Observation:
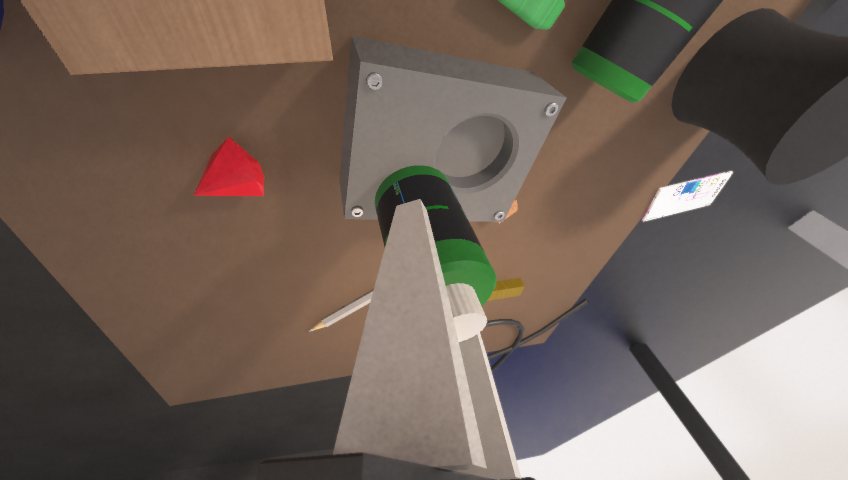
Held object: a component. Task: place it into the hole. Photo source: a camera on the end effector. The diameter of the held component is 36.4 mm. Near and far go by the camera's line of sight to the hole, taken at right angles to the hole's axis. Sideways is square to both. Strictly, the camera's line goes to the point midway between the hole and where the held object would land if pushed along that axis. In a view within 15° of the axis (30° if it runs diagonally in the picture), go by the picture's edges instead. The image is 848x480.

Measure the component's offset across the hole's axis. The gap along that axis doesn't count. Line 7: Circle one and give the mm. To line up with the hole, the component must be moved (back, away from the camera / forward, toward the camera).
Forward, toward the camera, 1.0 mm
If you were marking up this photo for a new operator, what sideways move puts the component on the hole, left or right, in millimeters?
Right, 34.7 mm
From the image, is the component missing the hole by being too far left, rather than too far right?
Yes
